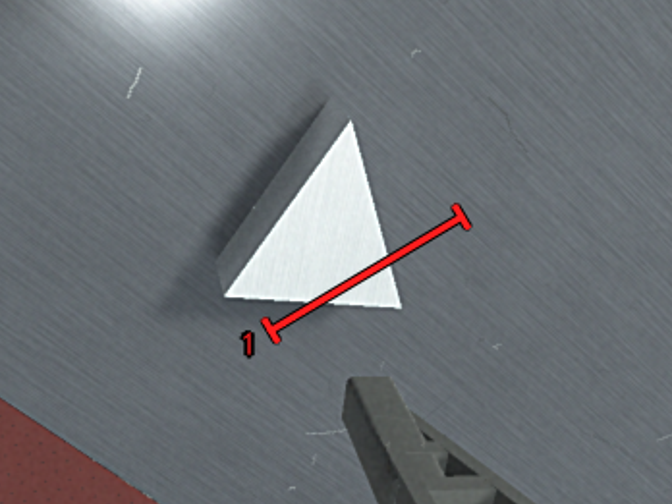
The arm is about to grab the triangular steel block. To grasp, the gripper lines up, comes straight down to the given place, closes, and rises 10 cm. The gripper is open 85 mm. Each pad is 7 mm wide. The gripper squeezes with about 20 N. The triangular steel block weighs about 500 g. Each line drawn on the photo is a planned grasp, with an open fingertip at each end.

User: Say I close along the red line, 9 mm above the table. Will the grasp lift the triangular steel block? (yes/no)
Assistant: no
